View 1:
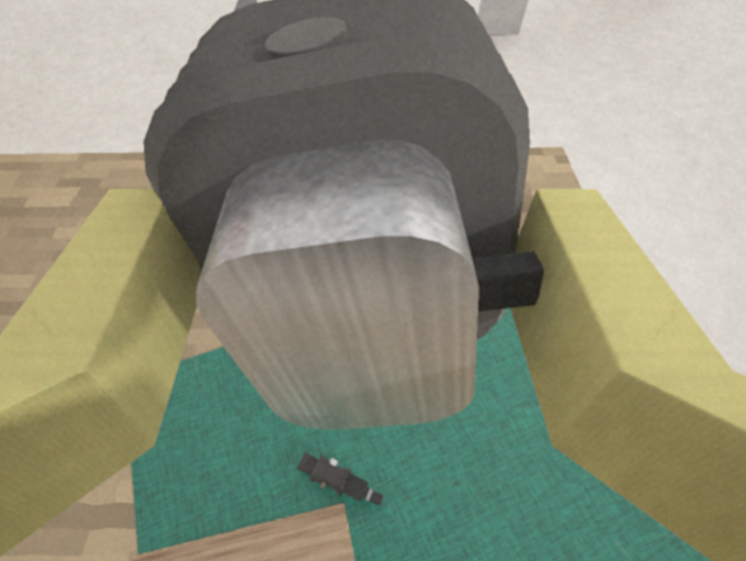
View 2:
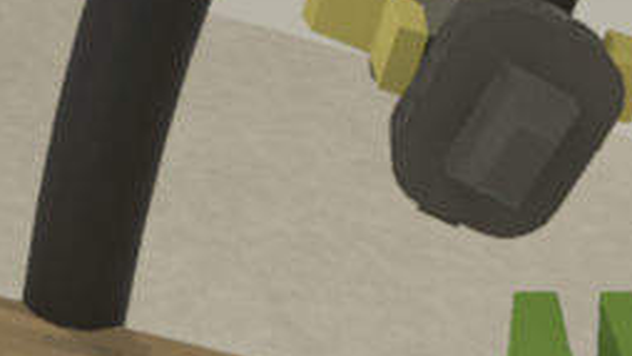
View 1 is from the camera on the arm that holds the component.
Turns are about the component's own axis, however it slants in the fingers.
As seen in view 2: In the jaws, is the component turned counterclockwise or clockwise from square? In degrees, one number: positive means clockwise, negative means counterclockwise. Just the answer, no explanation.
11
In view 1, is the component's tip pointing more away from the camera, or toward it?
away
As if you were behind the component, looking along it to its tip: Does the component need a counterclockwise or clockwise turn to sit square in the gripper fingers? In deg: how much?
clockwise, 11°
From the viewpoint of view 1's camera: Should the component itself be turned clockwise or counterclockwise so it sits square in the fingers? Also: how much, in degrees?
clockwise, 11°
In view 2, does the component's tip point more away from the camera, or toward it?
toward
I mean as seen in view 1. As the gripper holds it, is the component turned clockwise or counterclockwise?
counterclockwise
